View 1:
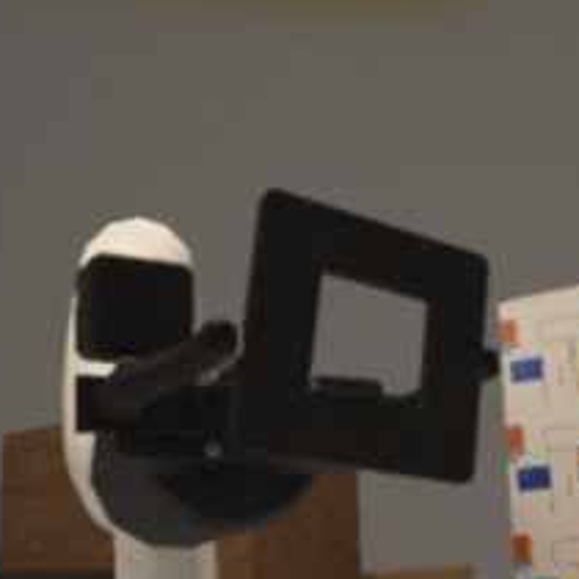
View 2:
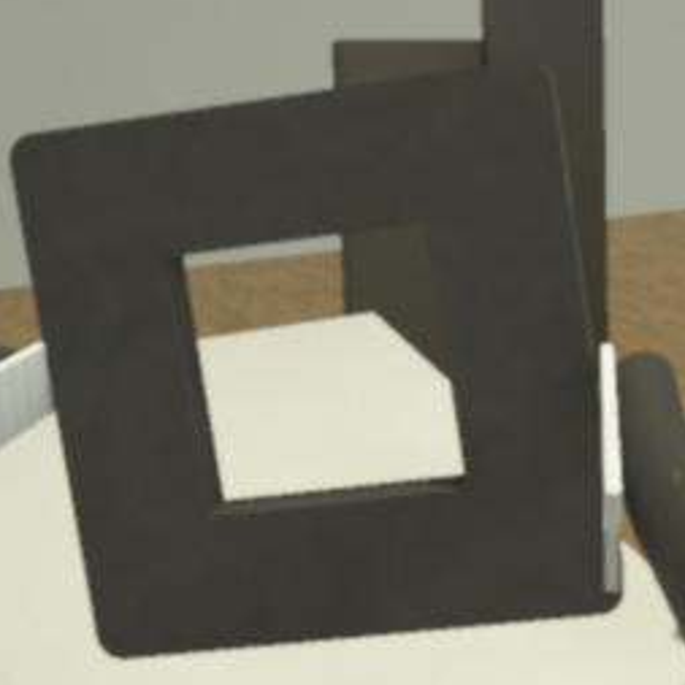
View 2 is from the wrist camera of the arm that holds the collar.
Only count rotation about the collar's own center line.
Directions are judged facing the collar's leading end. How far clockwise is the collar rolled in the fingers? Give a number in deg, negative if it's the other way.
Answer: +8

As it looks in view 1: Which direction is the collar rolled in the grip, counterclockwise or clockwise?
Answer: Clockwise

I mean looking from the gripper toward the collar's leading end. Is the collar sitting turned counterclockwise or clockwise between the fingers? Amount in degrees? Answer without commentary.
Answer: 8° counterclockwise
